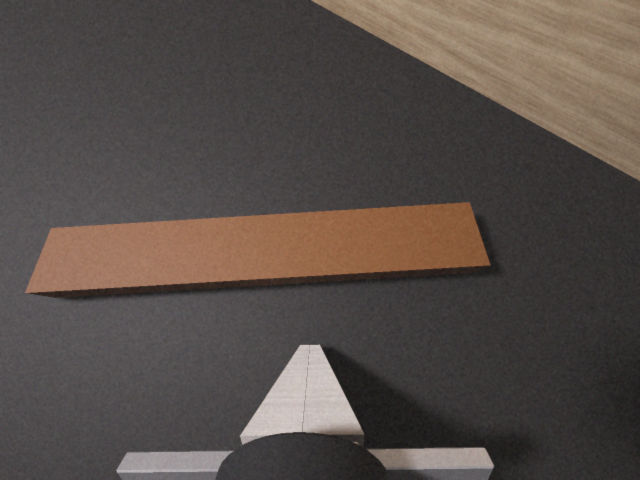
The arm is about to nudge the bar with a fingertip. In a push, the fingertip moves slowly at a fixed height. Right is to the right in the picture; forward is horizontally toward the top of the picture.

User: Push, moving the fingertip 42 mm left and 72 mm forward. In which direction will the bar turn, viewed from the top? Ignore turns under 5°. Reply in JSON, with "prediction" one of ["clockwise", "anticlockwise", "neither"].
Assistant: {"prediction": "neither"}

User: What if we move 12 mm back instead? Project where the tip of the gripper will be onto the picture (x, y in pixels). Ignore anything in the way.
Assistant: (309, 373)
